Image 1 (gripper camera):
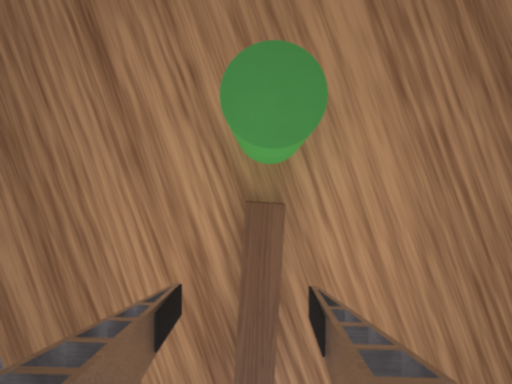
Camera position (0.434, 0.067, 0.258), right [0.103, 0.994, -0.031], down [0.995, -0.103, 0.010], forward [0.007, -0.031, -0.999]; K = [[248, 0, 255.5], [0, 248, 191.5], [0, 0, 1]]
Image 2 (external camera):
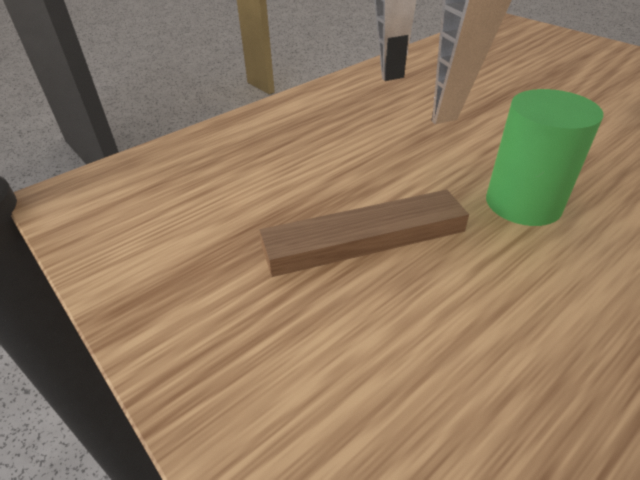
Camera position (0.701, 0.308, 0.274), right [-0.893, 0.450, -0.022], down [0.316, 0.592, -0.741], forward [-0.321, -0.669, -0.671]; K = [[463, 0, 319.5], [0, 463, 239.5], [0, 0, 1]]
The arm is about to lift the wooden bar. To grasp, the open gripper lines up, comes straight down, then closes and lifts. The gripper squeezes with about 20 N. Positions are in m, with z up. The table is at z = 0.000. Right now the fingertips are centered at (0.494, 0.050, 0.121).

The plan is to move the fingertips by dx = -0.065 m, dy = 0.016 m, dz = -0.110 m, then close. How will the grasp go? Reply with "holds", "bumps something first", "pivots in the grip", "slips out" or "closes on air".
closes on air
